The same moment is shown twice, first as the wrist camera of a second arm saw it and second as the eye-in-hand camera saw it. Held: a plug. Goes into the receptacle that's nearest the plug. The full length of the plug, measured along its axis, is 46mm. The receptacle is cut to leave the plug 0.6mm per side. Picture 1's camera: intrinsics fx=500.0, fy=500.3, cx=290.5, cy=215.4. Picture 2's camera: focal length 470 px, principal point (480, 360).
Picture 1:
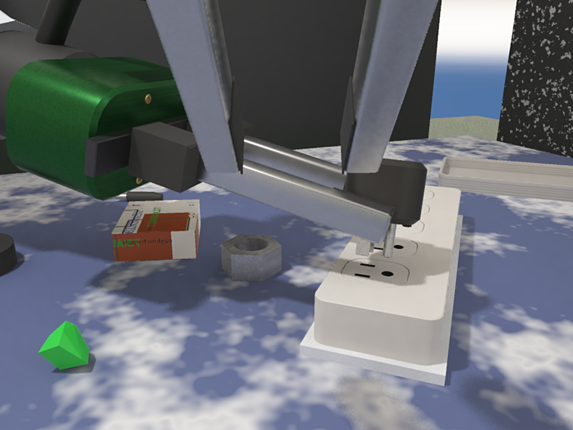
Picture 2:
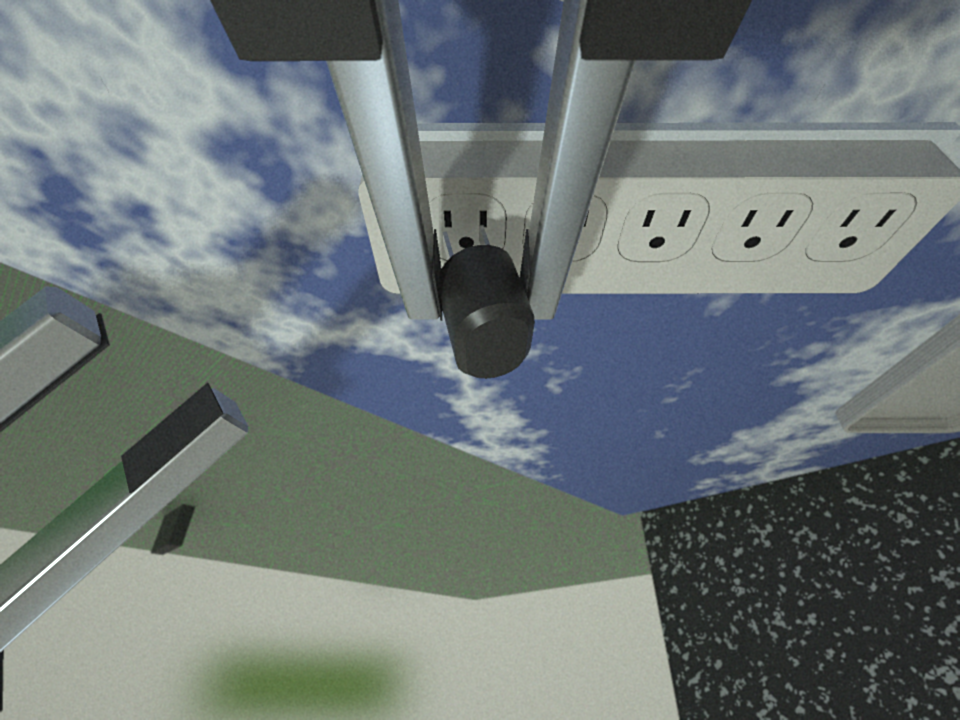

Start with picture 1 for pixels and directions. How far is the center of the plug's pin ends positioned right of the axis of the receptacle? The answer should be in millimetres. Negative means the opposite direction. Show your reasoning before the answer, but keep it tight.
Tip at (374, 255), receptacle at (375, 271)
Gap along the axis ≈ 9.1 mm
Pushed straight in, it lands at (373, 272)
Its miss has a component of 1.6 px left
Scale that way ≈ 2.08 px/mm
Offset = 1.6 / 2.08 = 0.8 mm
Final answer: -0.8
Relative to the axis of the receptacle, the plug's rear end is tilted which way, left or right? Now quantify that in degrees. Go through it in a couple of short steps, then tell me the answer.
Tip at (374, 255)
30 mm back along its center line: (383, 193)
If it were straight, that would be at (379, 195)
The difference has a component of 4.1 px right
At about 2.16 px/mm, that's 4.1 / 2.16 = 1.9 mm
Its rear end leans asin(1.9 / 30) = 4° that way, so its tip points left
Final answer: right, 4°
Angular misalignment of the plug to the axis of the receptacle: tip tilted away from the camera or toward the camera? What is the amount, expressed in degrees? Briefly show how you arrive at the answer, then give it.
If it were straight, the plug would be seen about 67° from end-on
It's seen about 80° from end-on
Its rear end leans 80 - 67 = 13° away from the camera, so its tip points toward the camera
Final answer: toward, 13°
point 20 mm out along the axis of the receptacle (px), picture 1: (378, 233)
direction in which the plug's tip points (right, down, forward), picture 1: [-0.11, 0.99, 0.12]
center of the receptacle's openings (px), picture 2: (465, 230)
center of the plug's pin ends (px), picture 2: (463, 246)
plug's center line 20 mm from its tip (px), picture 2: (476, 287)
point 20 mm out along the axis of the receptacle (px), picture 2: (464, 269)
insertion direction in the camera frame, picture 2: [0.00, -0.82, 0.57]
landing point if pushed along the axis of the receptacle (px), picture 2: (463, 228)
